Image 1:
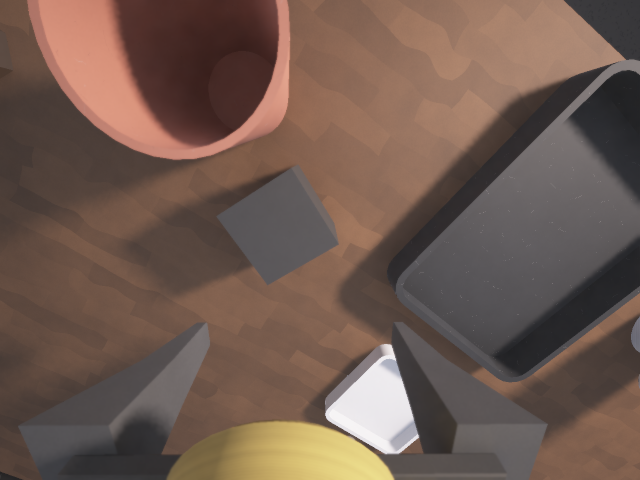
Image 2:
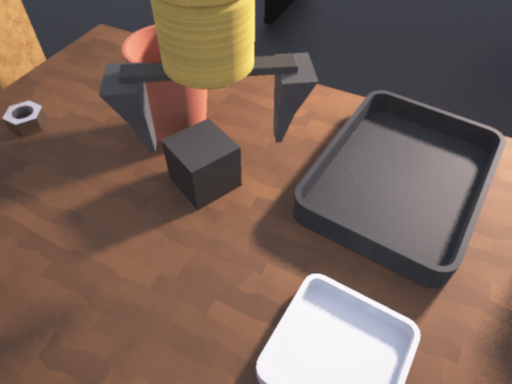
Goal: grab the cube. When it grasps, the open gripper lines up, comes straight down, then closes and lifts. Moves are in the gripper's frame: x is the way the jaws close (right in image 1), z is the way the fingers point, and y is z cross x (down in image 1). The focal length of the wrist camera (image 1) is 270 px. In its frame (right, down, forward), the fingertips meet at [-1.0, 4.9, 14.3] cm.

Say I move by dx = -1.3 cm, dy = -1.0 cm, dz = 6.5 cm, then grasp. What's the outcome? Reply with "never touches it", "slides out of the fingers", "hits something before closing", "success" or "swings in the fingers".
slides out of the fingers
